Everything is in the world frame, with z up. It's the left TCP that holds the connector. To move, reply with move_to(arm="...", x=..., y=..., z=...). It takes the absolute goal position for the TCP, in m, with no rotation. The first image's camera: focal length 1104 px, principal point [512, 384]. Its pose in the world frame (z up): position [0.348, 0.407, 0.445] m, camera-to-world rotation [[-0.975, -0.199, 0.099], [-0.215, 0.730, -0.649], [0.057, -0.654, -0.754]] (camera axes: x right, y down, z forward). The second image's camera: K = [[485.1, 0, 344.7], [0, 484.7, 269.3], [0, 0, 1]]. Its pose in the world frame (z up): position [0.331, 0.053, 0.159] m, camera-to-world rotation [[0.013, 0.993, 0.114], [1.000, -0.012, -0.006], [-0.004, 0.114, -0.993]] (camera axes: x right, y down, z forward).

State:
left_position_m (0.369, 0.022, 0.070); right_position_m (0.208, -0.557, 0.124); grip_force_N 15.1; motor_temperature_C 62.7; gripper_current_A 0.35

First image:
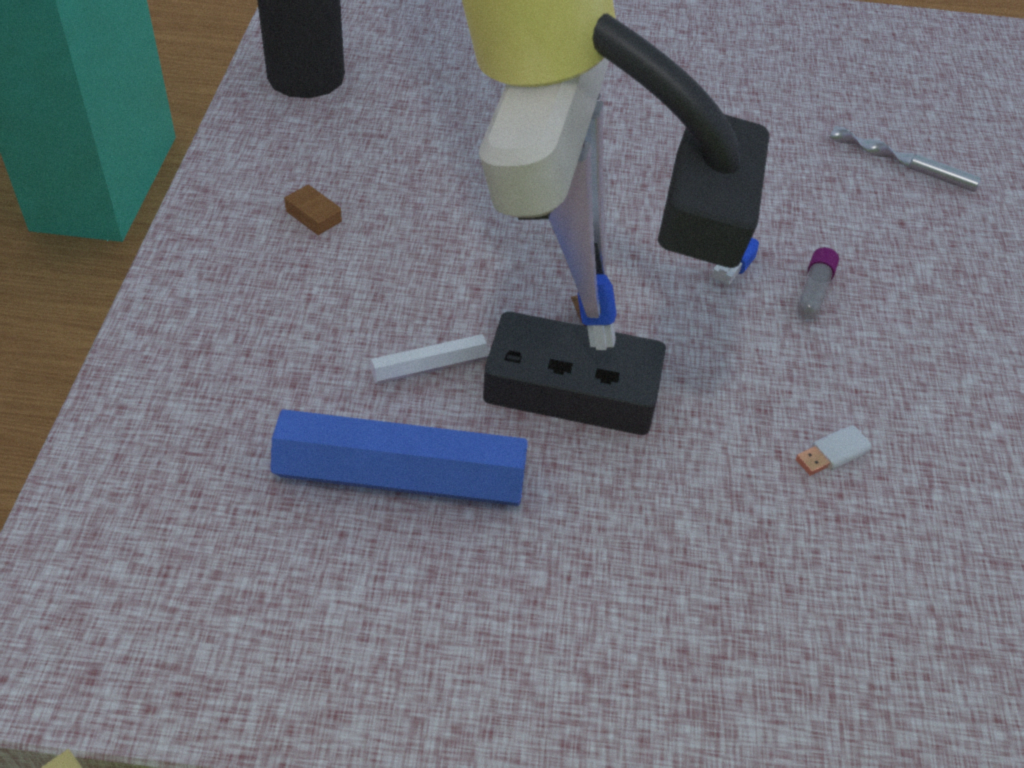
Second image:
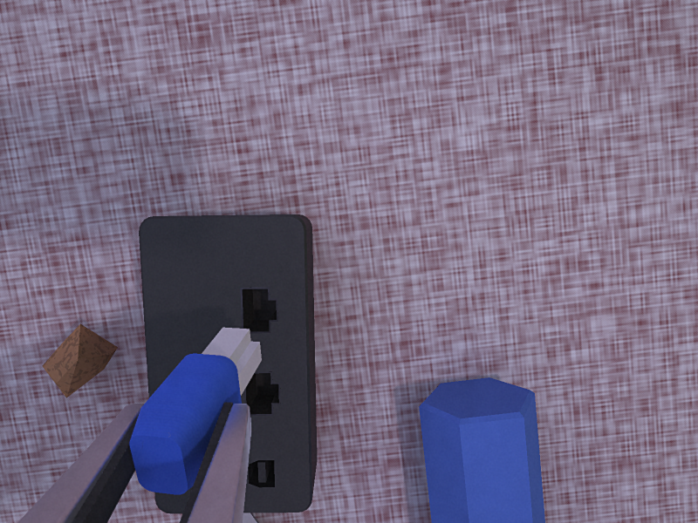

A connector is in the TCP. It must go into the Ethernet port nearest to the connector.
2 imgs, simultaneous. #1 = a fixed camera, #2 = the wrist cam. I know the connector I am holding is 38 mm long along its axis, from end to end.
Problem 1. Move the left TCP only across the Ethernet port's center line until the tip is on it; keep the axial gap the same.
move_to(arm="left", x=0.364, y=0.022, z=0.070)
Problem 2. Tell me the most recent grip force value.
15.1 N
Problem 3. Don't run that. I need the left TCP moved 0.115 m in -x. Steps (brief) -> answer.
Now at (0.369, 0.022, 0.070)
Move by (-0.115, 0.000, 0.000)
x: 0.369 - 0.115 = 0.254
y: 0.022 + 0.000 = 0.022
z: 0.070 + 0.000 = 0.070
So: move_to(arm="left", x=0.254, y=0.022, z=0.070)
